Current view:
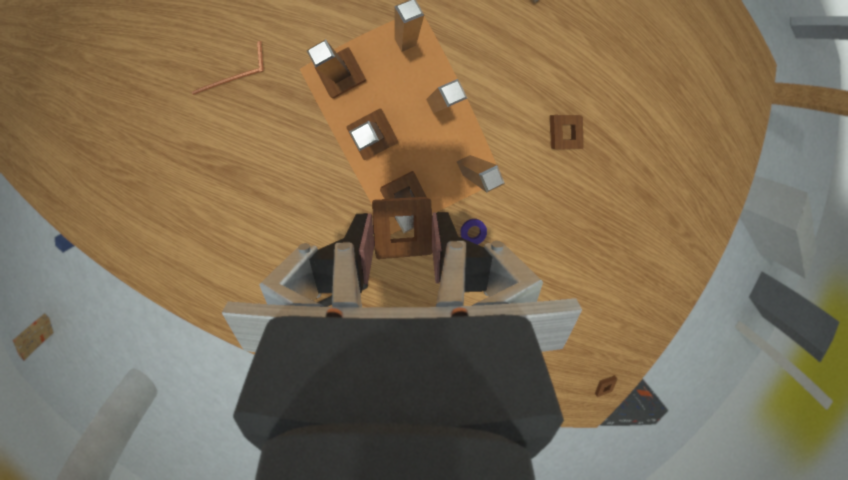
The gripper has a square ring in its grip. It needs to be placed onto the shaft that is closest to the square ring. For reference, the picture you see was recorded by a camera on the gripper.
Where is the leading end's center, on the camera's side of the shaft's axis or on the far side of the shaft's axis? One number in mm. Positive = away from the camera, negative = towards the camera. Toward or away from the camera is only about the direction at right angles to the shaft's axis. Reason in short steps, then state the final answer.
Leading end at (401, 225), shaft at (408, 220)
Gap along the axis ≈ 12.5 mm
Pushed straight on, it lands at (400, 218)
Its miss has a component of 3.2 px towards the camera
Scale that way ≈ 1.88 px/mm
Offset = 3.2 / 1.88 = 1.7 mm
=> -1.7
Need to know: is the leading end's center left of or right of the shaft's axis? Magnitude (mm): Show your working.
Leading end at (401, 225), shaft at (408, 220)
Gap along the axis ≈ 12.5 mm
Pushed straight on, it lands at (400, 218)
Its miss has a component of 7.7 px left
Scale that way ≈ 1.97 px/mm
Offset = 7.7 / 1.97 = 3.9 mm
=> Left, 3.9 mm
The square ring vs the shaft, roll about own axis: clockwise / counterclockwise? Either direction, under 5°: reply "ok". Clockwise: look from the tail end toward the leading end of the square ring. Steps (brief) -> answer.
Across its leading end, its midline runs from (373, 227) to (428, 223)
Matched to the shaft, that would run from (376, 239) to (425, 212)
So it's rolled about 26° clockwise
=> Clockwise
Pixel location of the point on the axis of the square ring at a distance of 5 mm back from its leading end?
(402, 228)
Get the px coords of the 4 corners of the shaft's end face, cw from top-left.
(397, 217), (412, 209), (419, 224), (405, 231)
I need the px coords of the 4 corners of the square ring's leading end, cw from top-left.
(371, 199), (427, 196), (428, 250), (375, 254)
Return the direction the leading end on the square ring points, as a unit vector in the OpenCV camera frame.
[-0.20, -0.24, 0.95]
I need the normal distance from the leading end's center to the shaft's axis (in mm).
4.3 mm
